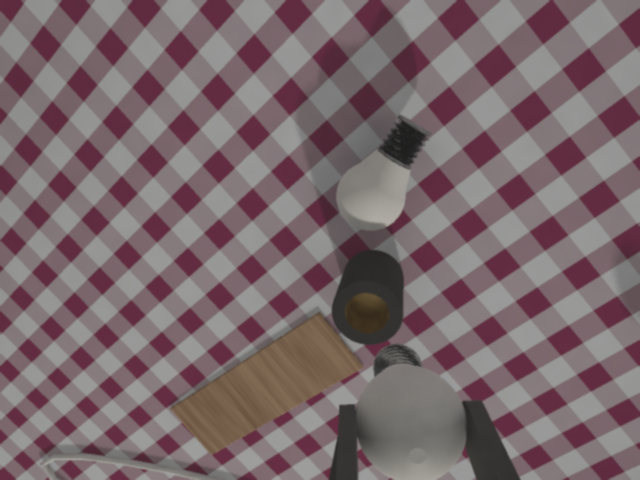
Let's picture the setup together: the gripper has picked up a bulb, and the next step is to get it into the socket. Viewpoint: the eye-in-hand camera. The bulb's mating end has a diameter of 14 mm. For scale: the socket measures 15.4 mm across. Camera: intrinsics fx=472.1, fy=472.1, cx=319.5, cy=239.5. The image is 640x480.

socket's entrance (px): (366, 313)
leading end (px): (396, 365)
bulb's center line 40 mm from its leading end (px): (416, 450)
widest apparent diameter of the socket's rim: 45 px
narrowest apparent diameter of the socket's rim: 40 px
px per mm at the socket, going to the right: 2.9
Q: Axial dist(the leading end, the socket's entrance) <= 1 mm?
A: no
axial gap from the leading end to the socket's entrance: 28 mm
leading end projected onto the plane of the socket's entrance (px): (398, 320)
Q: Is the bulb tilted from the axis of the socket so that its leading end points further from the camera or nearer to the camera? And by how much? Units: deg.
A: further, 8°
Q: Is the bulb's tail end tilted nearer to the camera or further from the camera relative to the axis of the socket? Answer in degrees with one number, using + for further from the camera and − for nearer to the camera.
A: -8
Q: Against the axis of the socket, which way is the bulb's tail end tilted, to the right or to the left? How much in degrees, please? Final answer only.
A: right, 6°
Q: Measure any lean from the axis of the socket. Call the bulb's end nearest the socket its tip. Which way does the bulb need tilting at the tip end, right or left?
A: Right
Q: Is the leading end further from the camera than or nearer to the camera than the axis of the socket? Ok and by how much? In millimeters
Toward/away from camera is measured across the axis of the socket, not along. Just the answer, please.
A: further, 1 mm
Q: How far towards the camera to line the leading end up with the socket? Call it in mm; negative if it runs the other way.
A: 1
